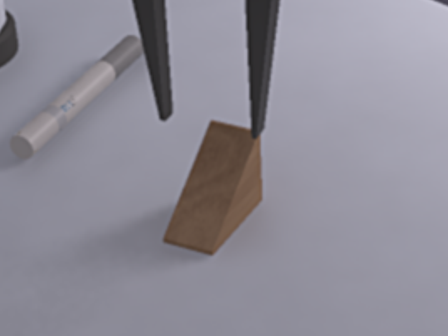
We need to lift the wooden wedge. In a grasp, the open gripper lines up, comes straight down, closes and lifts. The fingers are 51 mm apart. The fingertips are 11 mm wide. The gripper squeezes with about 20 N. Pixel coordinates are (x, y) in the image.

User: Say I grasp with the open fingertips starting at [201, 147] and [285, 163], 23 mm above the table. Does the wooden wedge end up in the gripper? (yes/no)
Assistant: no
